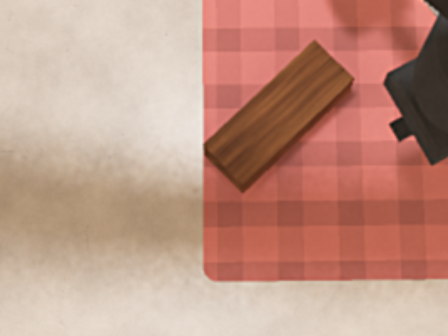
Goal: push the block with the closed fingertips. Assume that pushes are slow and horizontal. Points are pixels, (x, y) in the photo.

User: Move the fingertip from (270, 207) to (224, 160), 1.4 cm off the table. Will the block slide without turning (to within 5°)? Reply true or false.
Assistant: false
